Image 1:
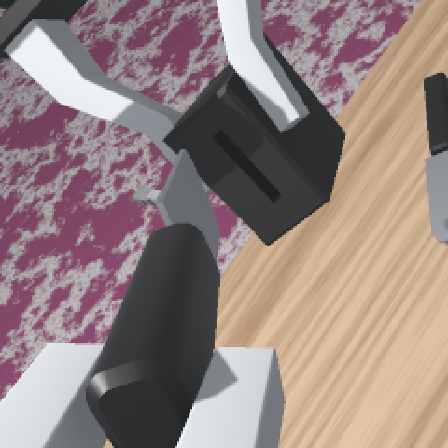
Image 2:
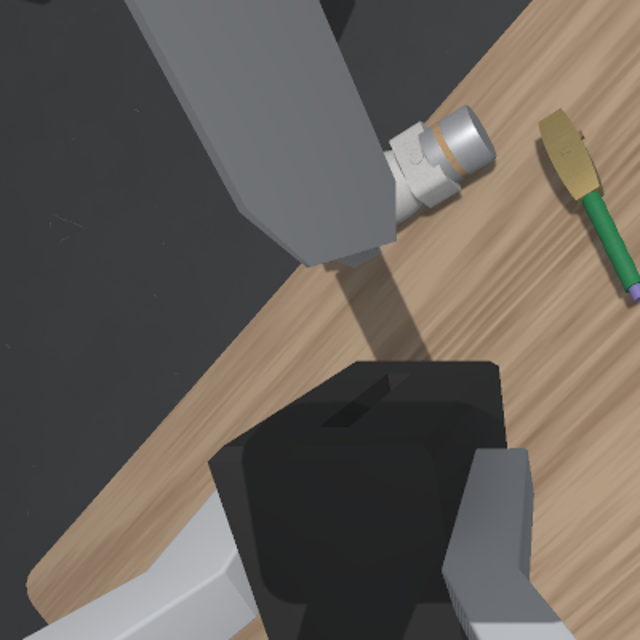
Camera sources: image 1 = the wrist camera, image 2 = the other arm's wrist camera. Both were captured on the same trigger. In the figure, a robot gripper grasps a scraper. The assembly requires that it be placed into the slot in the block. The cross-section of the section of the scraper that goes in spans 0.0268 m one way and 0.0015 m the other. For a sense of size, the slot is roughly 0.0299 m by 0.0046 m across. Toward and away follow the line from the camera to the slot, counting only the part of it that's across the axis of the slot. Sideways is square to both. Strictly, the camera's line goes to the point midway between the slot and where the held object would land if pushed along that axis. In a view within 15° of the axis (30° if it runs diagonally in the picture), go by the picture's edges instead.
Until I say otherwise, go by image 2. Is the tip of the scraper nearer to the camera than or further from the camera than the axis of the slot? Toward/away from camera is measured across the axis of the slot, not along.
nearer
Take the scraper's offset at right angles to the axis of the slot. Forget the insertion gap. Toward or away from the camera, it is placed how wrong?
Too much toward the camera
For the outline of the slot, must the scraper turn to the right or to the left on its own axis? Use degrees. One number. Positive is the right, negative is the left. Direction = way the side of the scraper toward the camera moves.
+24
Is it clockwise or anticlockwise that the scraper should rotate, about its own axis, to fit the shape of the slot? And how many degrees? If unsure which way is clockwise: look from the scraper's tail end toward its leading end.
24 degrees anticlockwise
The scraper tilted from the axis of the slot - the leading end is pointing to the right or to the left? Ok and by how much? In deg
15 degrees right
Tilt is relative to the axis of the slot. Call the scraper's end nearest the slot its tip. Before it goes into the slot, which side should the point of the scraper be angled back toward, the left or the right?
It should be angled back toward the left.
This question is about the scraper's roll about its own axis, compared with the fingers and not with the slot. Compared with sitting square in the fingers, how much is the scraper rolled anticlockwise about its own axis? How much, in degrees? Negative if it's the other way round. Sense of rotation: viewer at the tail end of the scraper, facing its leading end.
+15
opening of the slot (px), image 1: [248, 167]
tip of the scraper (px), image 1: [202, 186]
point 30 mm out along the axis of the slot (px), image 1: [230, 204]
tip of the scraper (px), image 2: [355, 253]
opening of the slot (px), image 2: [370, 396]
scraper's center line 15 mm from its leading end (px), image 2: [300, 139]
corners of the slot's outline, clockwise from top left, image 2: [318, 427], [387, 373], [411, 373], [348, 427]
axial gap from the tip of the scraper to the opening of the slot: 24.4 mm
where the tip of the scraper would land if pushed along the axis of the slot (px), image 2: [385, 412]
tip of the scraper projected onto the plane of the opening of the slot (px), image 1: [219, 158]
